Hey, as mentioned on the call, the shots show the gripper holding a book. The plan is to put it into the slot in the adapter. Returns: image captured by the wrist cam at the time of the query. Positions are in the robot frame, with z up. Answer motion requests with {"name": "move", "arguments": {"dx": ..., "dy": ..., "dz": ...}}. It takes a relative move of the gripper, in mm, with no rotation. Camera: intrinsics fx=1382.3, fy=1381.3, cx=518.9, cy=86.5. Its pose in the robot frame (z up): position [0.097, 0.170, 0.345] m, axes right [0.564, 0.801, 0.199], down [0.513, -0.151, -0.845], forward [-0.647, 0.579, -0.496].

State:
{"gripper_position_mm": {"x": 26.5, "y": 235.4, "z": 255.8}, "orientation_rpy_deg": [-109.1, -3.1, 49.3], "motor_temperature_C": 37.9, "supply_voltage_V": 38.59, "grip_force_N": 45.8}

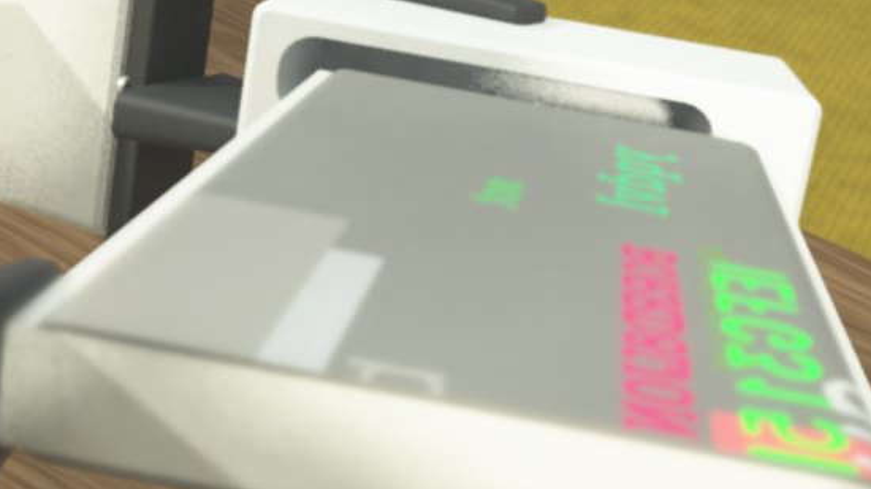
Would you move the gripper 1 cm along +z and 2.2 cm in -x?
{"name": "move", "arguments": {"dx": -22.0, "dy": 0.0, "dz": 10.0}}
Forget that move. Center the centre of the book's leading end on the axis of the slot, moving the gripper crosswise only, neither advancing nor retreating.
{"name": "move", "arguments": {"dx": -5.8, "dy": -6.5, "dz": -0.2}}
